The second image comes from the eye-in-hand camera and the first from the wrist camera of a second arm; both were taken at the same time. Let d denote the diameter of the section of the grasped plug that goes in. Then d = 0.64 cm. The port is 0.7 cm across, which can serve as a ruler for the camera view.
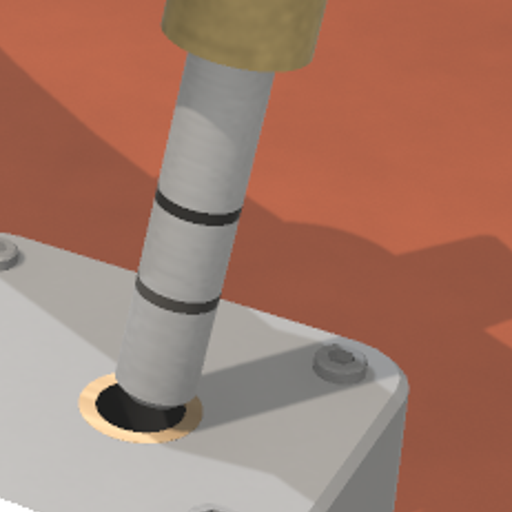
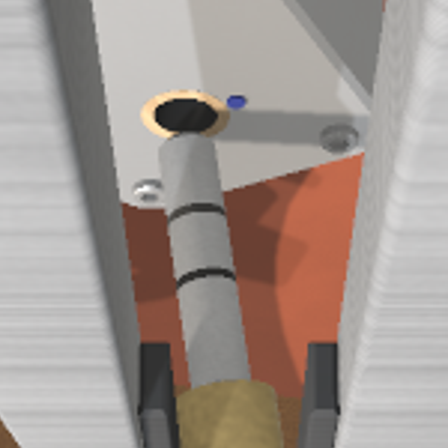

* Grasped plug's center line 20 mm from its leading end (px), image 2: (210, 311)
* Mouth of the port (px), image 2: (185, 116)
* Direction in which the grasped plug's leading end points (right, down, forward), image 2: [-0.14, -0.96, 0.24]
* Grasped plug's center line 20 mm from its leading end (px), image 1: (207, 162)
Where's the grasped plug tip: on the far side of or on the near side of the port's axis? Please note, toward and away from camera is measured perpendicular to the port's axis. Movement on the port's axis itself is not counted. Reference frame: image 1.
Near side
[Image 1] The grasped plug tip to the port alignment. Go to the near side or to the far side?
Far side
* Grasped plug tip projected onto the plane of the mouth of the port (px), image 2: (185, 123)
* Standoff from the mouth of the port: 2.3 mm
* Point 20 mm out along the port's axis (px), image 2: (183, 282)
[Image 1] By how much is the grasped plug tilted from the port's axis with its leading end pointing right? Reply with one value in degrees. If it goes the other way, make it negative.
-8
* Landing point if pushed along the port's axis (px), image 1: (151, 417)
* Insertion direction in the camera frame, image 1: [0.01, 0.91, 0.41]
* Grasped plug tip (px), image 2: (185, 142)
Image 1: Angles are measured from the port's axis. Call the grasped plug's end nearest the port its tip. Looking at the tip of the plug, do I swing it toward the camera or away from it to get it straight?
Away
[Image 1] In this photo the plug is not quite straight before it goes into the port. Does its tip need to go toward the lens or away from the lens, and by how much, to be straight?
Away from the lens, 3°
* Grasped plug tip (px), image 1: (153, 392)
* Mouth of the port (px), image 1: (140, 406)
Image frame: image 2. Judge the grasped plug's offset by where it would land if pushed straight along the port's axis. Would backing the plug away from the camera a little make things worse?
Yes
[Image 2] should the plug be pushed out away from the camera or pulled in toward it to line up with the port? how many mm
pulled in toward the camera, 1.5 mm
